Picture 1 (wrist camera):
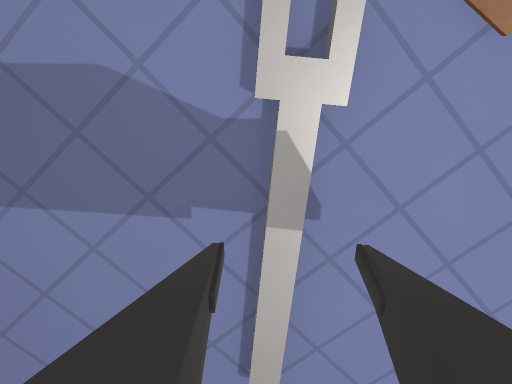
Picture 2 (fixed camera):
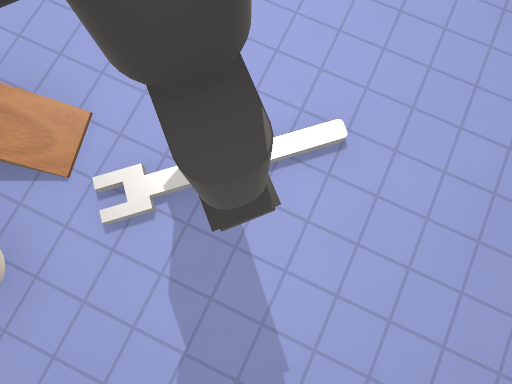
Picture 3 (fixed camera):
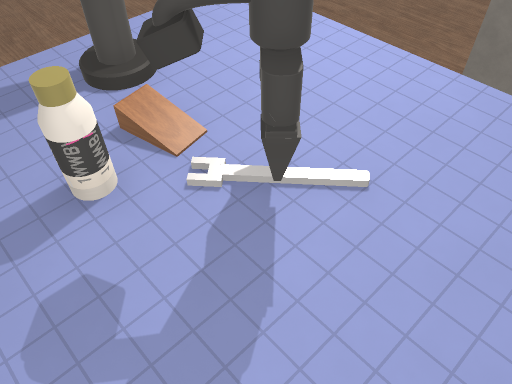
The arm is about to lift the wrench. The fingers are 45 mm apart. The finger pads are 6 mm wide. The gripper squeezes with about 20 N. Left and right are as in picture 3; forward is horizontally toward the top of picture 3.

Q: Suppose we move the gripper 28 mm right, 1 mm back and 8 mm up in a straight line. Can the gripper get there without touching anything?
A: Yes
